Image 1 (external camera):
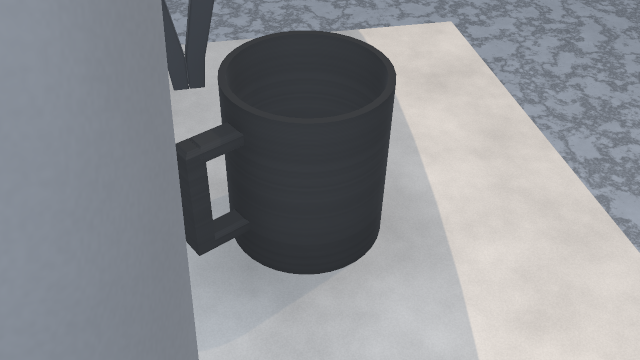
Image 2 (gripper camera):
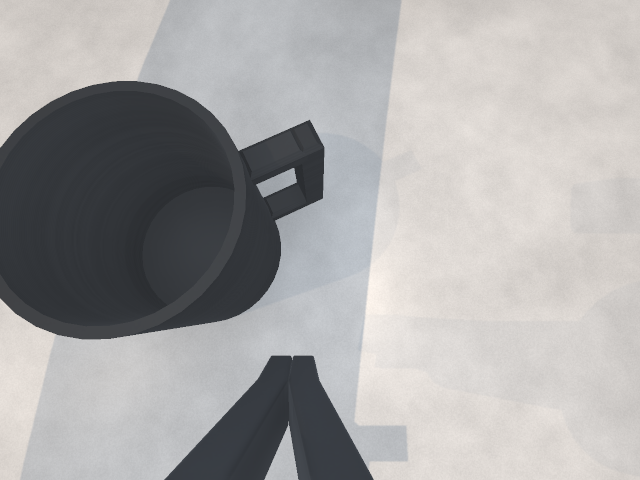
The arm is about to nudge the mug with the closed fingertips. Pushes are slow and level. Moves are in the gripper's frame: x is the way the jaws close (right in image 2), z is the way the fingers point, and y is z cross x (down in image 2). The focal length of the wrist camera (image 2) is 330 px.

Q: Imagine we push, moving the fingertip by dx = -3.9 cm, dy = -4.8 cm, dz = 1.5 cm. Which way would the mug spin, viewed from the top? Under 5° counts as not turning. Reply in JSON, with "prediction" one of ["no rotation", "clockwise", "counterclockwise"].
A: {"prediction": "no rotation"}

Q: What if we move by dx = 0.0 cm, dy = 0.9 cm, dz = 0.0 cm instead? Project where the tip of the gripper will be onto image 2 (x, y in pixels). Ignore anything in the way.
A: (292, 401)

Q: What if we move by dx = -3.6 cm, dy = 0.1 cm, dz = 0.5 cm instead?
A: (199, 372)

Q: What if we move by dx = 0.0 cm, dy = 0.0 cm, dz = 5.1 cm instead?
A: (300, 325)

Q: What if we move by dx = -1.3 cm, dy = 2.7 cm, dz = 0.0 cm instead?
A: (258, 446)

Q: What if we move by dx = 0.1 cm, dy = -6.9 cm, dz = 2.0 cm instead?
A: (298, 189)

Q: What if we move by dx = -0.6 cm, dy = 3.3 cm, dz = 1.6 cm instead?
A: (282, 433)

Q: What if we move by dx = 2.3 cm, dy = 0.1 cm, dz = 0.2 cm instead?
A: (354, 378)

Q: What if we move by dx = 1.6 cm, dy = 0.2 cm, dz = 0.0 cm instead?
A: (335, 382)
